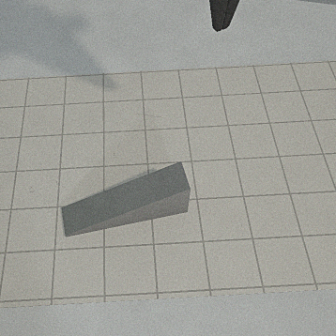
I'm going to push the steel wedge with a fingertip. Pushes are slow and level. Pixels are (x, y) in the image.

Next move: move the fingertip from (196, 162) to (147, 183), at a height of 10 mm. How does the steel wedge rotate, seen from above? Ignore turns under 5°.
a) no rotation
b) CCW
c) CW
a
